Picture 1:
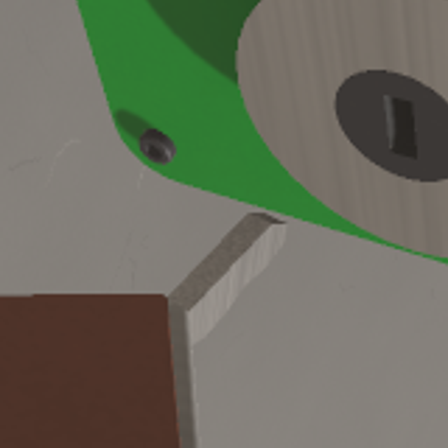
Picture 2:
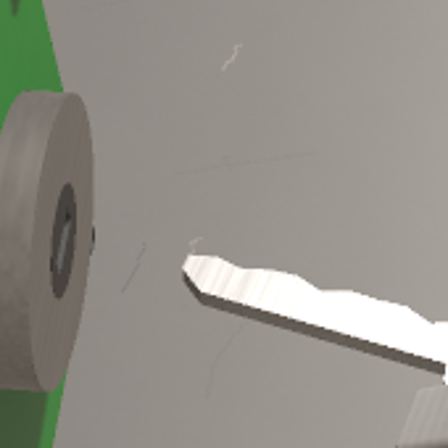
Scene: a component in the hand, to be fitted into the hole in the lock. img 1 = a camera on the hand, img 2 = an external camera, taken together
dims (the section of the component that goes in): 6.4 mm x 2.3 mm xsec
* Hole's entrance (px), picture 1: (401, 127)
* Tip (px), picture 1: (274, 227)
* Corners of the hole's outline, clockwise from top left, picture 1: (383, 94), (412, 101), (418, 159), (390, 151)
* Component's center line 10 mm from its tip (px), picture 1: (209, 296)
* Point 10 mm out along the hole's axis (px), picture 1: (341, 214)
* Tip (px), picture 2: (186, 268)
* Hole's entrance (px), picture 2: (63, 240)
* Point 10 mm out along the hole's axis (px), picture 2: (154, 246)
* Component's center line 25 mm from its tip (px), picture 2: (404, 331)
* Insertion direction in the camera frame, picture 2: [-0.99, -0.05, 0.10]
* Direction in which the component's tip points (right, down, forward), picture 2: [-0.94, -0.22, 0.25]
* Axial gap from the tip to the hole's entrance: 12.9 mm
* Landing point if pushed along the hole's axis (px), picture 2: (69, 260)
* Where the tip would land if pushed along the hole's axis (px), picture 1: (352, 116)
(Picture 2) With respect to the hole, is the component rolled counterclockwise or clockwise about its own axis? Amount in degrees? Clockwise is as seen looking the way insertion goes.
Clockwise, 9.6°
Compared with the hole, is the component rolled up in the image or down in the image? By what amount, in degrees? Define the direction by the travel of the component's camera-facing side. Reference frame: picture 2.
Up, 9.6°
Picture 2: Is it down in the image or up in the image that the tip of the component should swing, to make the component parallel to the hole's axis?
Down
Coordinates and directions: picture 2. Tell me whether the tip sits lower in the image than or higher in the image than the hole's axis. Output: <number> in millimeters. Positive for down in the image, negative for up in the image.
2.0
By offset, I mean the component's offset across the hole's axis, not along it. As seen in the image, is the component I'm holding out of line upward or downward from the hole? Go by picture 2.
downward
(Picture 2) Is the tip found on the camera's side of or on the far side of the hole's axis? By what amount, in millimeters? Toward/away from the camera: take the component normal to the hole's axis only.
Far side, 4.2 mm
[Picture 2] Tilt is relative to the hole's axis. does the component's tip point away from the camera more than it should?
yes
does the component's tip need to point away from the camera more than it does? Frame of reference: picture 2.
no
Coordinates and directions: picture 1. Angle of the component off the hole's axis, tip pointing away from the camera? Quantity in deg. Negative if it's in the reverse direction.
12.0
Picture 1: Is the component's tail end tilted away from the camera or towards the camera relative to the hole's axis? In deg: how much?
Towards, 12.0°
